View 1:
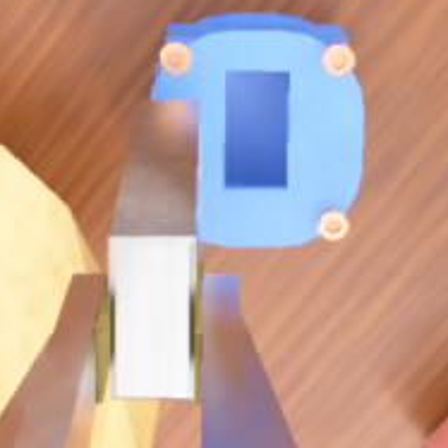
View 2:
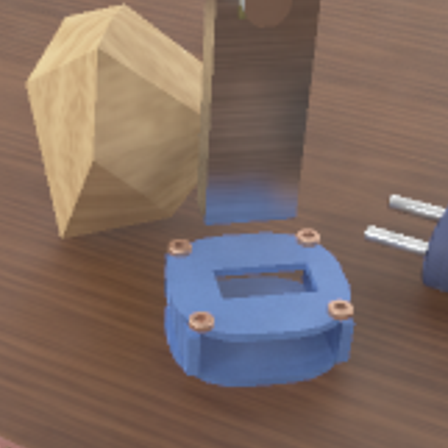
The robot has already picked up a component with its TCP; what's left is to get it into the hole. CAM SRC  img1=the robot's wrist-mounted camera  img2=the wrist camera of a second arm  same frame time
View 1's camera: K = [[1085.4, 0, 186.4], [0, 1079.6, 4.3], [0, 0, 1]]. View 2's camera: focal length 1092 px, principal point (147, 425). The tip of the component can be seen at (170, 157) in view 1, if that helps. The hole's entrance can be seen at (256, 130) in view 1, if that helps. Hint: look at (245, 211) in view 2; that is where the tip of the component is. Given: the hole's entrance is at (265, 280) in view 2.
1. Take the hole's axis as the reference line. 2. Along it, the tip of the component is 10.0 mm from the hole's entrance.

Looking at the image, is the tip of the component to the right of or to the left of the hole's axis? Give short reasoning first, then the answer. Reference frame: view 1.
Leading end at (170, 157), hole at (256, 130)
Gap along the axis ≈ 10.0 mm
Pushed straight in, it lands at (171, 140)
Its miss has a component of 84.8 px left
Scale that way ≈ 4.99 px/mm
Offset = 84.8 / 4.99 = 17.0 mm
Answer: Left

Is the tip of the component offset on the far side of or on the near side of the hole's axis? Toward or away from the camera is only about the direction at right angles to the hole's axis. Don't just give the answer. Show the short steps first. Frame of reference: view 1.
View 1: leading end at (170, 157), hole at (256, 130)
View 2: leading end at (245, 211), hole at (265, 280)
Let g be the gap along the axis, d the offset away from view 1's camera, and s the offset to the right in view 1
s ≈ -17.0 mm
In view 1 it looks 3.0 mm out along the axis: 0.32 g + 0.94 d + 0.12 s = 3.0
In view 2 it looks 17.2 mm out along the axis: 0.82 g - 0.17 d - 0.55 s = 17.2
Solving: g = 10.0 mm, d = 2.0 mm
Answer: Far side
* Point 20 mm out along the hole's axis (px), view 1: (261, 165)
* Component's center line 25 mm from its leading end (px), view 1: (164, 207)
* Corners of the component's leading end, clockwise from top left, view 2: (200, 205), (282, 199), (290, 218), (207, 225)
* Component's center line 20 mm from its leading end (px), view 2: (250, 142)
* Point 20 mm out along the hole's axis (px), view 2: (272, 213)
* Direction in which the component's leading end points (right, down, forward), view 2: [-0.01, 0.73, 0.68]
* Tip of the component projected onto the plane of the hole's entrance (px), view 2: (242, 244)

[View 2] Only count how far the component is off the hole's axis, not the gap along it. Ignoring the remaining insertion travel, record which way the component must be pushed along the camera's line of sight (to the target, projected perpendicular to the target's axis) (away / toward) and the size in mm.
Toward, 15.8 mm

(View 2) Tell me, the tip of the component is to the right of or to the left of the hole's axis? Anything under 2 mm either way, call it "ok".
Left

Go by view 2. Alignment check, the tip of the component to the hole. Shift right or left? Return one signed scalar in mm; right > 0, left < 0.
6.7
